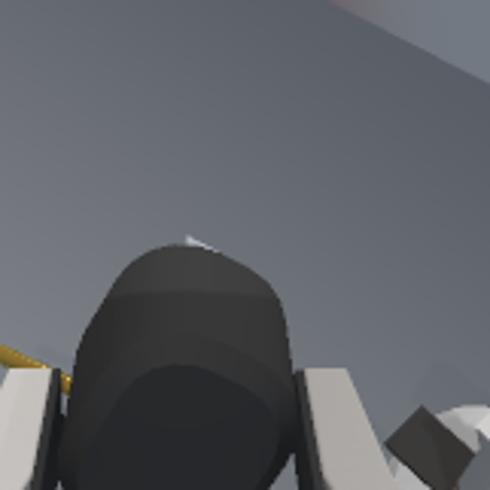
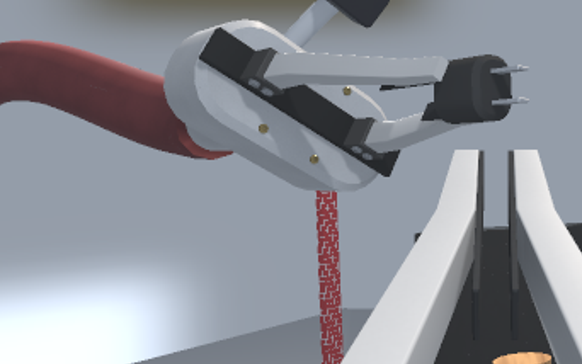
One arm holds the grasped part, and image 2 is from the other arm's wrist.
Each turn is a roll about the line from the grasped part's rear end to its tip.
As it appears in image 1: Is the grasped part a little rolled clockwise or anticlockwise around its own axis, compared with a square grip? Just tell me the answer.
Clockwise
